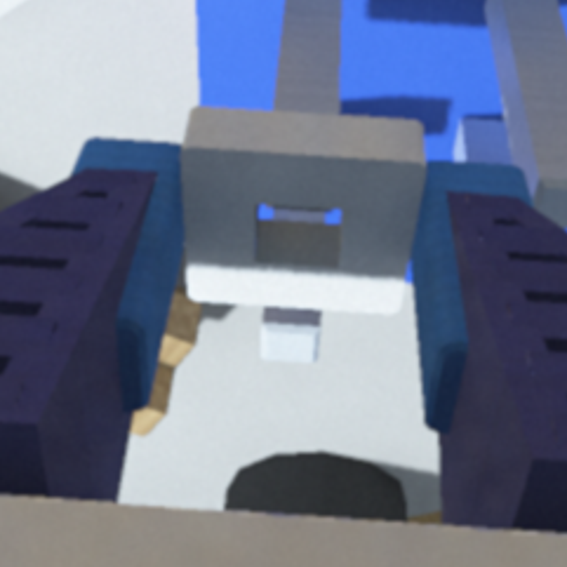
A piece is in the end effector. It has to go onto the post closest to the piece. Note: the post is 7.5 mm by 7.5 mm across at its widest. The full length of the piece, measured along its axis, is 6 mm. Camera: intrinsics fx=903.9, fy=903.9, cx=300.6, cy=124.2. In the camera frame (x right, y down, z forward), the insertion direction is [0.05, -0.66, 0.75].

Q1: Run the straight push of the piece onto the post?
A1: Yes. It's lined up and straight, so guide it straight on.

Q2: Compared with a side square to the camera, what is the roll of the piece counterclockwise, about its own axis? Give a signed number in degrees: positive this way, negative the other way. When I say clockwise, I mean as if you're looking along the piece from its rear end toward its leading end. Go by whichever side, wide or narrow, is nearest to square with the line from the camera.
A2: 0
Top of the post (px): (300, 191)
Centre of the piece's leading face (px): (301, 193)
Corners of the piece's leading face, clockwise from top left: (189, 102), (424, 118), (397, 270), (196, 256)
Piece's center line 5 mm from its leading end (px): (298, 228)
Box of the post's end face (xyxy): [271, 169, 330, 212]
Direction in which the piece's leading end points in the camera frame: [0.05, -0.66, 0.75]
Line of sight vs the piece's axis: 46°
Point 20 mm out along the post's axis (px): (289, 350)

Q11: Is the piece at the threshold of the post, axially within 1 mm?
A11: Yes
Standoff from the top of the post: 0.1 mm
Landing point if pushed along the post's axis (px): (301, 192)
